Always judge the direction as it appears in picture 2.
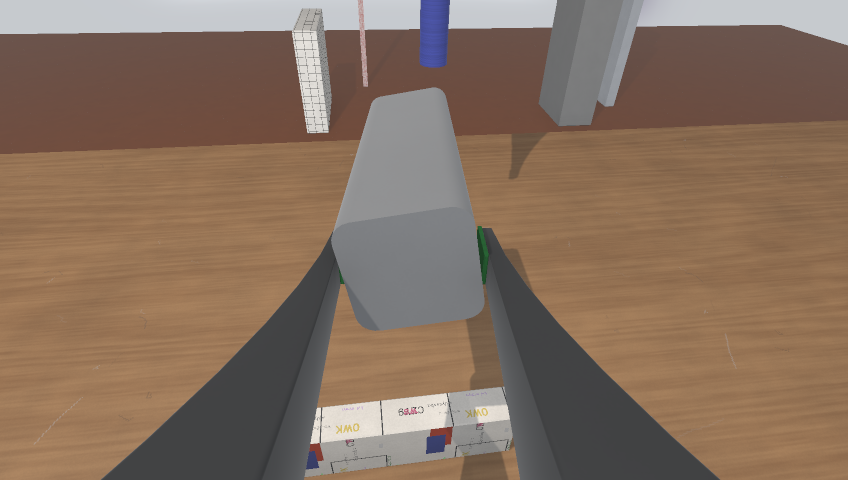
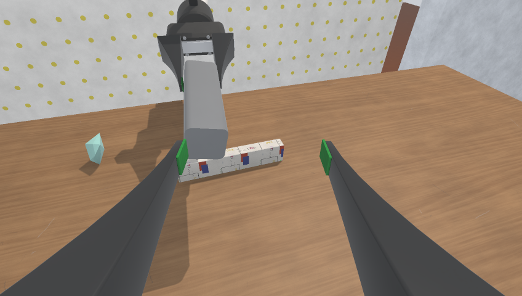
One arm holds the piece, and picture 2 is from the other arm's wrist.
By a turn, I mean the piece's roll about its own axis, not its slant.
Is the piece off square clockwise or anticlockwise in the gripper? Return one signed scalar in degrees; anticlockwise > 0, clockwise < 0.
-10
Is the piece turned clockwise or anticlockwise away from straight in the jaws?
Clockwise
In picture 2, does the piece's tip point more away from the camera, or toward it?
Toward
